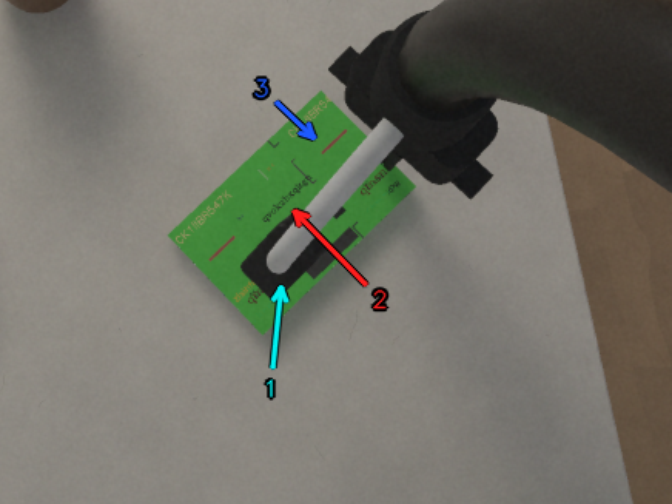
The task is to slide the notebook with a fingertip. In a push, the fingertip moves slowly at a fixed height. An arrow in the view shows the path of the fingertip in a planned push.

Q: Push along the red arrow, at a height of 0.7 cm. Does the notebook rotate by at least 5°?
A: No.
